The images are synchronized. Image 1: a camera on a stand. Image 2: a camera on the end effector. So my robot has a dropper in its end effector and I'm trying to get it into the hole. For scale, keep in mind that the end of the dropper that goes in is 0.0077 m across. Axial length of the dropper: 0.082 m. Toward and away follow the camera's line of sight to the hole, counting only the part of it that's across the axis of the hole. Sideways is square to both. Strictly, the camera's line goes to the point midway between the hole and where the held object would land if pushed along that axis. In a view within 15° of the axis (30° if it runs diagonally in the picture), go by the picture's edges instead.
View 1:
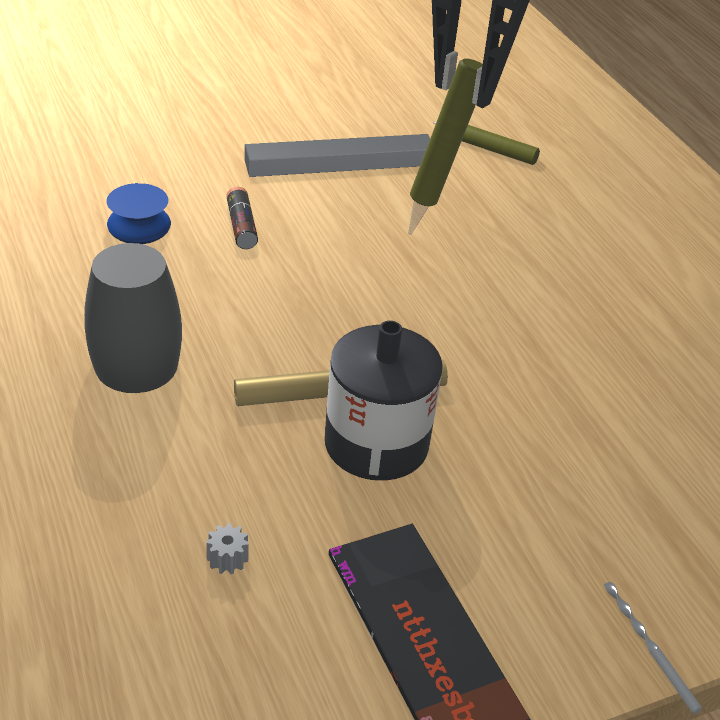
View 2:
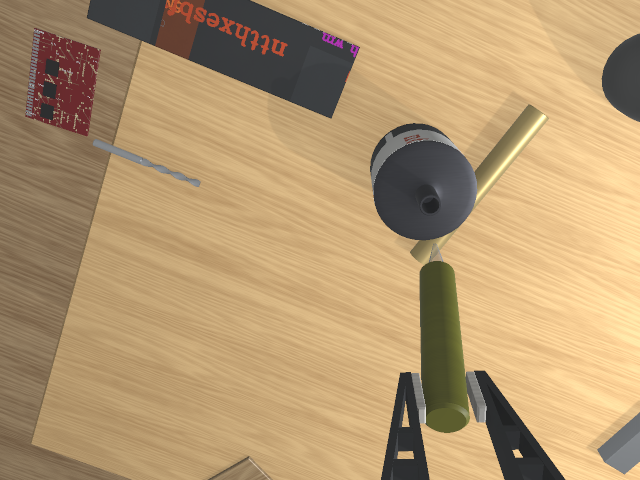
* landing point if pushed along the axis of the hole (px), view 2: (417, 198)
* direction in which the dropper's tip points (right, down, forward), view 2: [0.14, -0.57, 0.81]
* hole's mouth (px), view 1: (391, 327)
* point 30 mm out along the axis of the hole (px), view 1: (397, 279)
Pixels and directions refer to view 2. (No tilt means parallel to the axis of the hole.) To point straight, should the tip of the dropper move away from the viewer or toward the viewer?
away
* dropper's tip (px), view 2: (435, 244)
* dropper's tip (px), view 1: (409, 234)
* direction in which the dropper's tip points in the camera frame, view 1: [-0.30, 0.77, 0.56]
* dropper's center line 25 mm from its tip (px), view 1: (428, 185)
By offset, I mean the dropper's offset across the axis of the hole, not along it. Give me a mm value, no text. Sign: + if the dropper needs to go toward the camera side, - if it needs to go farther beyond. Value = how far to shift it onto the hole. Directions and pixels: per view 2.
-6.4
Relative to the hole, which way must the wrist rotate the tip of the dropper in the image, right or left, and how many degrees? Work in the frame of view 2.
Left, 10.1 degrees
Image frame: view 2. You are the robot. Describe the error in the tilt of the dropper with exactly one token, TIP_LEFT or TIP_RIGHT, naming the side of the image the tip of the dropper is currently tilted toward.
TIP_RIGHT
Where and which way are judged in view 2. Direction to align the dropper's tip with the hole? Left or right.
right
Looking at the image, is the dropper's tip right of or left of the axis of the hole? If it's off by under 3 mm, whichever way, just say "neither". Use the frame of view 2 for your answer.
left
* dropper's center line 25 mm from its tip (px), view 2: (437, 285)
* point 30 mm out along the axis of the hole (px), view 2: (439, 226)
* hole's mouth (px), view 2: (430, 205)
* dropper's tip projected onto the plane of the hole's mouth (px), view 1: (396, 338)
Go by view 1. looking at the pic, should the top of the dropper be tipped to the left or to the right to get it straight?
left
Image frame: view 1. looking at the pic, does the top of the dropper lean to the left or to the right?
right
